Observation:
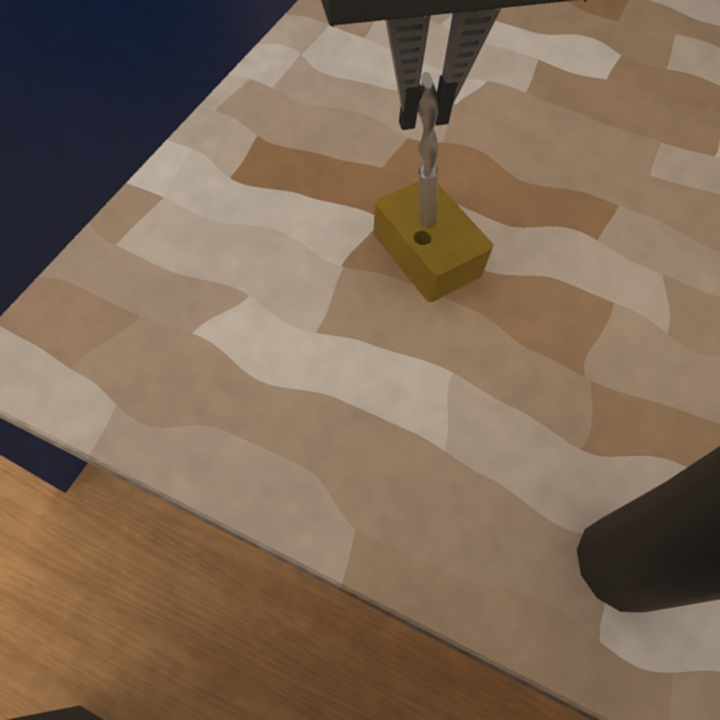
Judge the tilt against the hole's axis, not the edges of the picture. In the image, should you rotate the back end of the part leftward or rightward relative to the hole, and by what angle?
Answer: Rightward, 8°
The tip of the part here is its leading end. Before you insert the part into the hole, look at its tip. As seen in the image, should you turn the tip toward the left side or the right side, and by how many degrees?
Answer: The left side, 8 degrees
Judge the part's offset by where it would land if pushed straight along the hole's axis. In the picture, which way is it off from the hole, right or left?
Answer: right
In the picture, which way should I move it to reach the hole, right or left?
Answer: left
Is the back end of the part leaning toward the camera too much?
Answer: Yes
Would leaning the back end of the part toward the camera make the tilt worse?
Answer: Yes
